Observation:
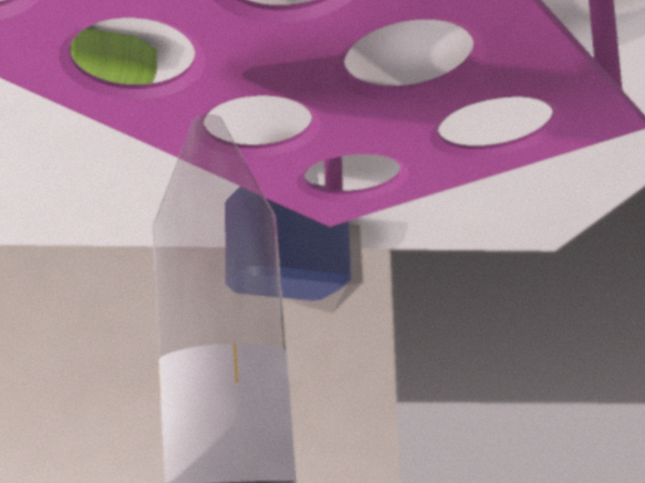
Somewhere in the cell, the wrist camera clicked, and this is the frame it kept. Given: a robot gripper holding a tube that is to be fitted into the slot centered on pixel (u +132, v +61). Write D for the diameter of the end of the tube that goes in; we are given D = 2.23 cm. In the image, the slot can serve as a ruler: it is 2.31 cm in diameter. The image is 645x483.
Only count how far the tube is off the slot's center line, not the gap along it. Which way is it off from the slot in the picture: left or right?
Right
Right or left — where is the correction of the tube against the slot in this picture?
Left
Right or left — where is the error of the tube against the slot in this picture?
Right
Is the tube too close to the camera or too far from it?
Too far
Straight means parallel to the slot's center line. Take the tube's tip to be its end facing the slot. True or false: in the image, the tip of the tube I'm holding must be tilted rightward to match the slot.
True
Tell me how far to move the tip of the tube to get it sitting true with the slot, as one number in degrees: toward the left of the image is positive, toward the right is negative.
-3.2°
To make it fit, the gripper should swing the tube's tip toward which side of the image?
Right
